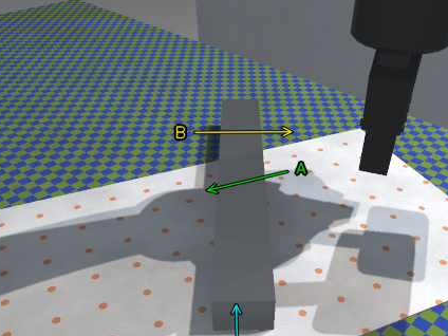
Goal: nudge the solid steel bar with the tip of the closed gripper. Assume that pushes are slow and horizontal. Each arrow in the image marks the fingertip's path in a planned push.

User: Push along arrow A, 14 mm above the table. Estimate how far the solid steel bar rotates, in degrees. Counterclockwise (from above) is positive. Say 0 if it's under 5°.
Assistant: 10
